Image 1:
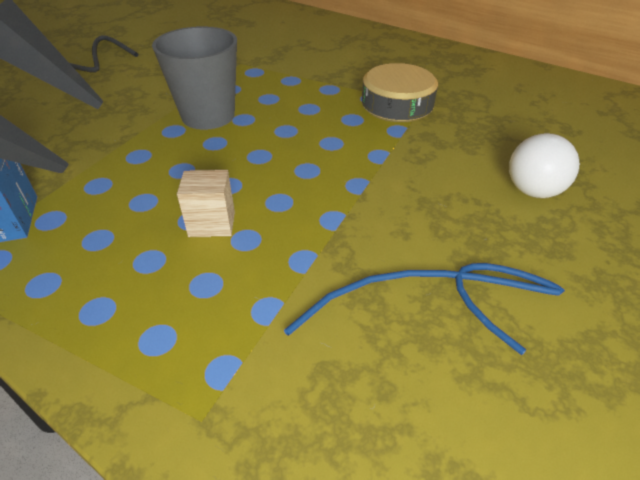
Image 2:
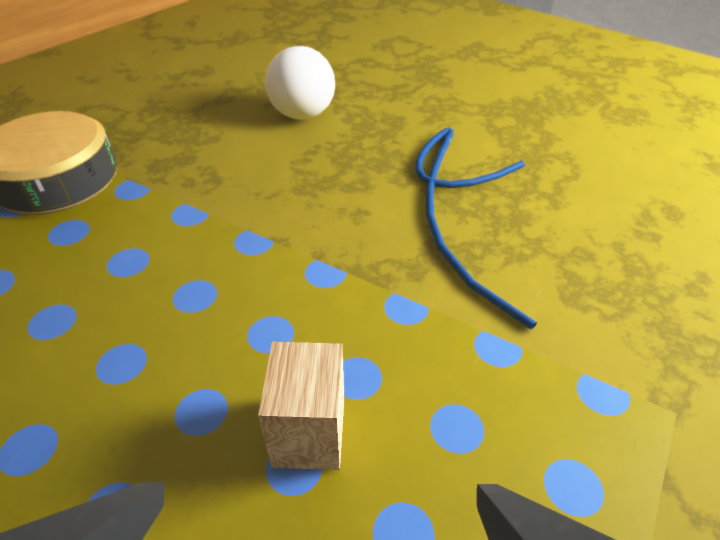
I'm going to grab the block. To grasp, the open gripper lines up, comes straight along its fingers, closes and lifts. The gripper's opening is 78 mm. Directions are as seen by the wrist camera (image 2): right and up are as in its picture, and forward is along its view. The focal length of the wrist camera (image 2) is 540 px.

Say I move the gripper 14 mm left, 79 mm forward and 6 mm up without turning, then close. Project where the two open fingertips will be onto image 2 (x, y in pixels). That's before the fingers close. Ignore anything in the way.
[201, 396] and [398, 397]

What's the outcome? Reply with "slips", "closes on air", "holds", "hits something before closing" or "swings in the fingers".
closes on air
